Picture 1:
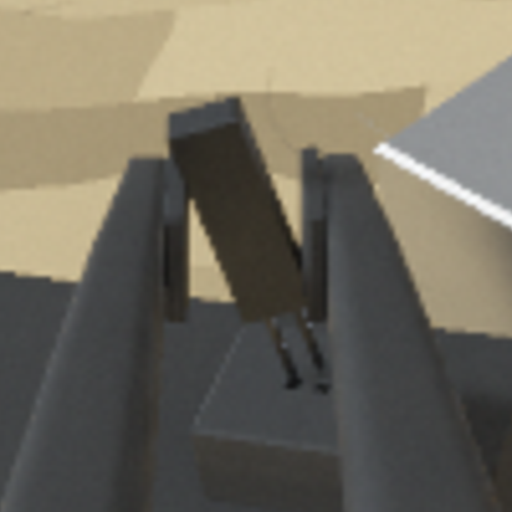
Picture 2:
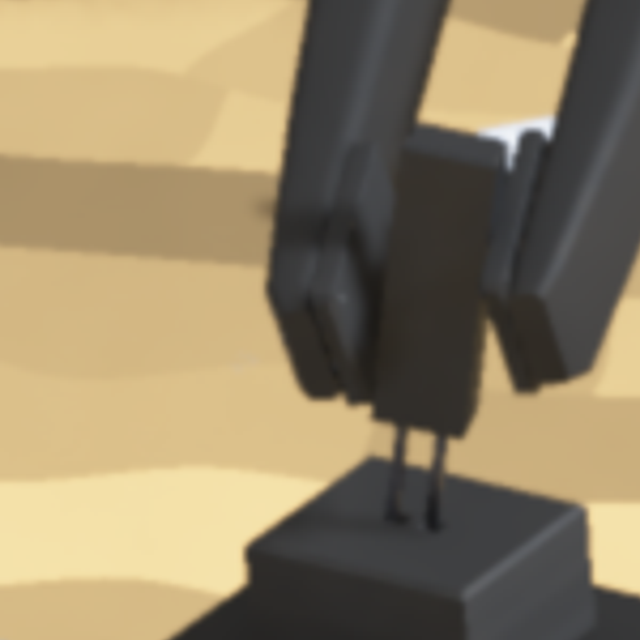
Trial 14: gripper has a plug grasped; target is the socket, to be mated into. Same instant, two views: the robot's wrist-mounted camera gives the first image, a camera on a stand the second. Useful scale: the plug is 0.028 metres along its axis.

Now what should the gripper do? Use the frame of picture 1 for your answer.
Tilt the plug's tail end 10° to the right and 5° nearer to the camera, pivoting on its tip. Turn it 19° clockwise, as seen from its tail end. Shift the plug 1.1 mm nearer to the camera. Then slide it straight in.
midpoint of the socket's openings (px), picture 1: [308, 385]
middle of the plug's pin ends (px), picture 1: [307, 372]
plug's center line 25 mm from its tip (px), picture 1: [212, 141]
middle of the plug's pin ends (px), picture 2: [411, 522]
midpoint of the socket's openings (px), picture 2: [415, 521]
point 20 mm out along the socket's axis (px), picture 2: [395, 231]
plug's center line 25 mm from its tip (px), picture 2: [451, 179]
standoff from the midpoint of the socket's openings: 0.5 mm
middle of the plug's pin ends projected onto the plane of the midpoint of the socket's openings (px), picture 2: [411, 529]
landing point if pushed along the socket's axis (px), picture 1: [308, 376]
